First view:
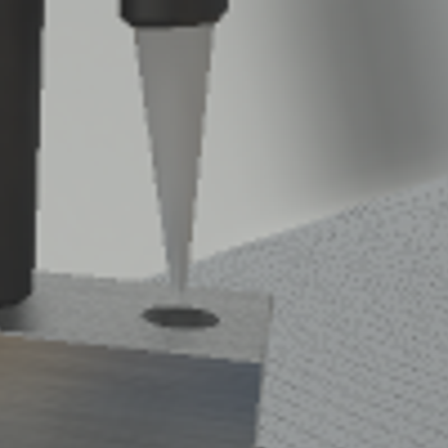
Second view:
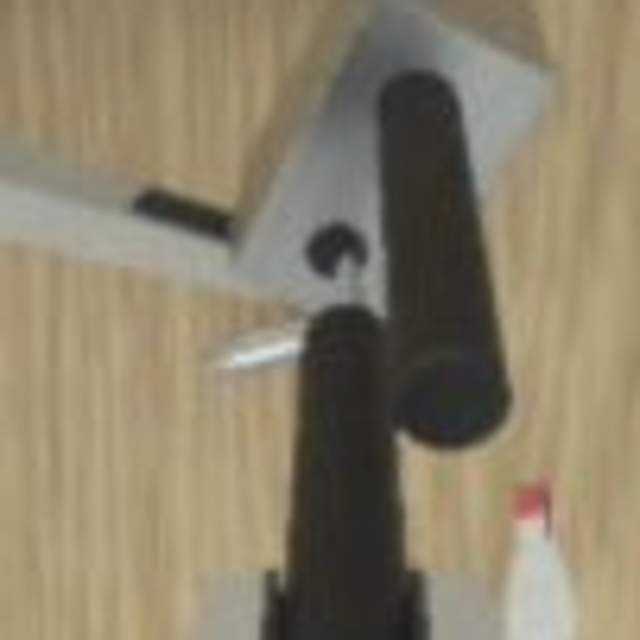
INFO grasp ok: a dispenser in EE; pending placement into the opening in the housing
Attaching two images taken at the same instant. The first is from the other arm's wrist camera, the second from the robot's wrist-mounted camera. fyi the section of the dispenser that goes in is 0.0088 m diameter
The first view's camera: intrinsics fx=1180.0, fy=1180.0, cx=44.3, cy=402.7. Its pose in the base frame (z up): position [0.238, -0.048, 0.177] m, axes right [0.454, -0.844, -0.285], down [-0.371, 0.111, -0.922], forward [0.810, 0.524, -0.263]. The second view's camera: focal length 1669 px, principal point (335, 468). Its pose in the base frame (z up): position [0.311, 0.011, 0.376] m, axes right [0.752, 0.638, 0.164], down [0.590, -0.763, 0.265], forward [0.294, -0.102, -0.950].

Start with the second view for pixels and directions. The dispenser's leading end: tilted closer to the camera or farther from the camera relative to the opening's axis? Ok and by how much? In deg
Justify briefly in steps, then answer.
If it were straight, the dispenser would be seen about 26° from end-on
It's seen about 19° from end-on
Its back end leans 26 - 19 = 7° closer to the camera, so its leading end points farther from the camera
Answer: 7° farther
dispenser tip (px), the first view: (178, 291)
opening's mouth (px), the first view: (180, 317)
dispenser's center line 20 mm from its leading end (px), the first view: (175, 120)
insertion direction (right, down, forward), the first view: [-0.04, 0.93, 0.36]
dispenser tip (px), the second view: (347, 261)
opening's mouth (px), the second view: (337, 252)
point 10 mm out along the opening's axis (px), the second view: (337, 284)
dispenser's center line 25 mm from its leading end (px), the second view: (347, 328)
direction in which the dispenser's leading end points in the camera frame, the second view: [0.01, -0.45, 0.89]
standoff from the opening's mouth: 2.8 mm
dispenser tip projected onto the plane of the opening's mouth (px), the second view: (347, 253)
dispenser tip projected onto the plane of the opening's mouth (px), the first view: (176, 313)
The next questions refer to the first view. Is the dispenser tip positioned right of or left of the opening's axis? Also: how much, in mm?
0.5 mm left
